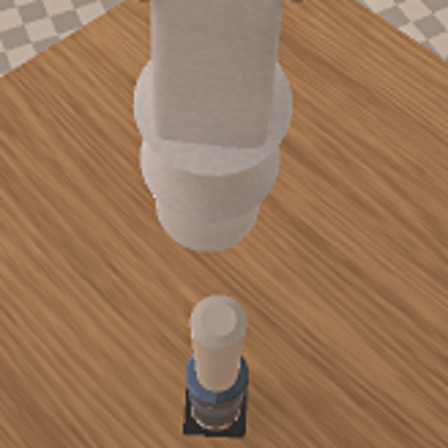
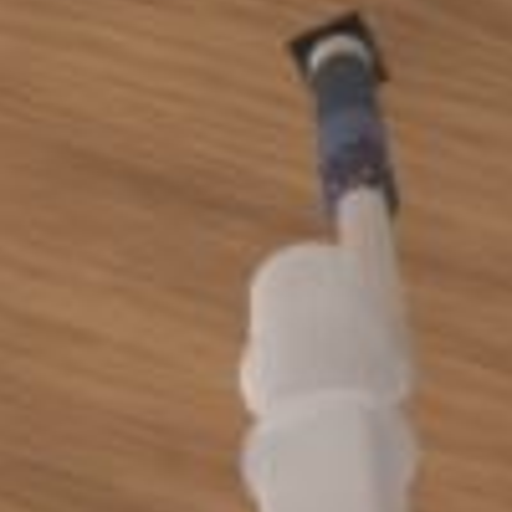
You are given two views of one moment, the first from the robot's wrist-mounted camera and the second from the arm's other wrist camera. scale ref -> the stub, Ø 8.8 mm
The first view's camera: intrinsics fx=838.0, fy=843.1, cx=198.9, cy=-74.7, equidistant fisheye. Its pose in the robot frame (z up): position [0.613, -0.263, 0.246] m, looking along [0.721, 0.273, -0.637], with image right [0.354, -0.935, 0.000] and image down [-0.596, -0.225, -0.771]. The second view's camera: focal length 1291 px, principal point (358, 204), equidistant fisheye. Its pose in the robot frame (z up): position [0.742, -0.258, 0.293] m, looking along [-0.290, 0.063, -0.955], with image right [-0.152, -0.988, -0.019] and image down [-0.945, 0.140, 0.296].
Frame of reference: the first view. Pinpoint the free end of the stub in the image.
(218, 319)
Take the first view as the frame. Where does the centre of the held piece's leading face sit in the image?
(207, 203)
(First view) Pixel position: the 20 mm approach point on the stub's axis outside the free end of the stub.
(219, 287)
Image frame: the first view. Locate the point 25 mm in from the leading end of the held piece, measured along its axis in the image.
(211, 139)
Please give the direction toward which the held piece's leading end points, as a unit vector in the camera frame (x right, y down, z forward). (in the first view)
[-0.01, 0.63, 0.78]
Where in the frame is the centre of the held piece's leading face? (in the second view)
(311, 295)
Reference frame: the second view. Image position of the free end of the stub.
(388, 386)
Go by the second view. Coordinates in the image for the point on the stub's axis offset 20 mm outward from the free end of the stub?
(401, 475)
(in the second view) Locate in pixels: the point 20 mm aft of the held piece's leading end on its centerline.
(320, 378)
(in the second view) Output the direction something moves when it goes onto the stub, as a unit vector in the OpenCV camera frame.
[-0.07, -0.46, 0.88]
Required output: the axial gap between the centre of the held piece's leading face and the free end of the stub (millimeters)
0
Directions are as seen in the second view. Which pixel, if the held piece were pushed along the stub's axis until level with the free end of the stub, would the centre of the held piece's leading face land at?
(311, 294)
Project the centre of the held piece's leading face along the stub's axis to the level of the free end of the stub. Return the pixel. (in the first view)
(207, 204)
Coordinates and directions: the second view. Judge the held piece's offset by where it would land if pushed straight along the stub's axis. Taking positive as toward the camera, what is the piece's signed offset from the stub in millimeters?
+17 mm
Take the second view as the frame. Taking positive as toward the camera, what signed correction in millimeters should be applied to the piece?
-17 mm
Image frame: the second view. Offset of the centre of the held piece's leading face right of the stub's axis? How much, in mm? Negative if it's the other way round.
-9
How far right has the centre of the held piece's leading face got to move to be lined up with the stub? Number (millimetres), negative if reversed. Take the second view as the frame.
9
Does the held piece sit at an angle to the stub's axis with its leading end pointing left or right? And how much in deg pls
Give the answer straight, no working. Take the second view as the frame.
1° left
